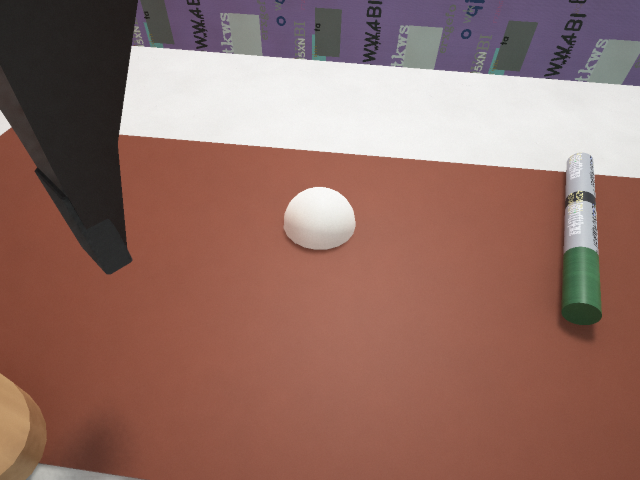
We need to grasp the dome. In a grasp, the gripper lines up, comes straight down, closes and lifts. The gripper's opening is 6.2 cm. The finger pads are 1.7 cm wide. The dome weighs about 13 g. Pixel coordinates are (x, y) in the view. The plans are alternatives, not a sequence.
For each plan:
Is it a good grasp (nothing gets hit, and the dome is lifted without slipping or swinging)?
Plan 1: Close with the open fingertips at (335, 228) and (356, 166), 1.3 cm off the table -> No.
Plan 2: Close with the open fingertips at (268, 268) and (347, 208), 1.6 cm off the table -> No.
